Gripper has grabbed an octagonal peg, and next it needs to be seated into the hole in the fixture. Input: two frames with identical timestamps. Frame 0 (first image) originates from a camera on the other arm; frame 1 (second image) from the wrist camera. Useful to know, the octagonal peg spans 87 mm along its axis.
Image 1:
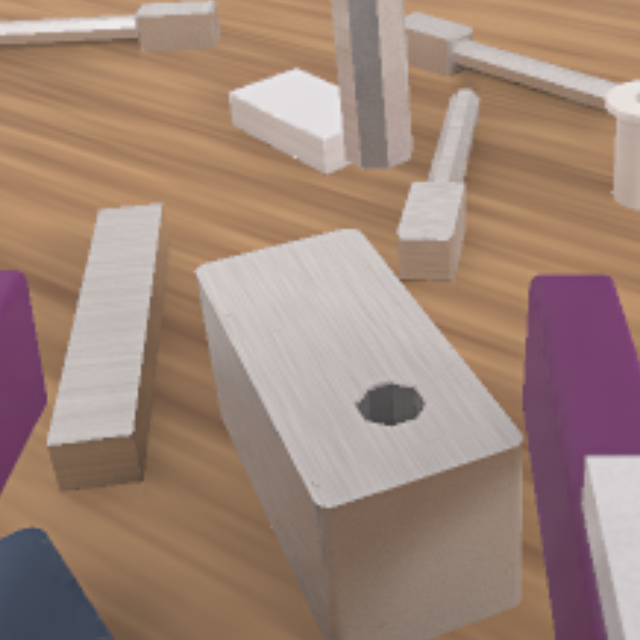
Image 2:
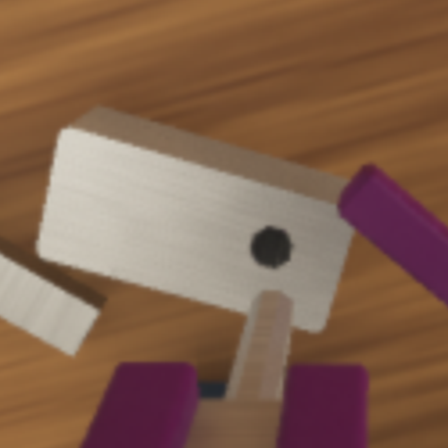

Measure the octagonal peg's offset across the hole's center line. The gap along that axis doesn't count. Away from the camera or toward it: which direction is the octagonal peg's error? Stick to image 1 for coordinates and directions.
Toward the camera.

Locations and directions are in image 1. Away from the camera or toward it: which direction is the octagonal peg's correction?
Away from the camera.

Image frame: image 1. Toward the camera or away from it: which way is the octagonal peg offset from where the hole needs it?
Toward

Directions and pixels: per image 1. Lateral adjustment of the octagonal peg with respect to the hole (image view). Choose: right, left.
Left

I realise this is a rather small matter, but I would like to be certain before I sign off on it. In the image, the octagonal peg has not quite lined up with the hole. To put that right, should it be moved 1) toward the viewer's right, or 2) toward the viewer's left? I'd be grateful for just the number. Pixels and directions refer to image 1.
2
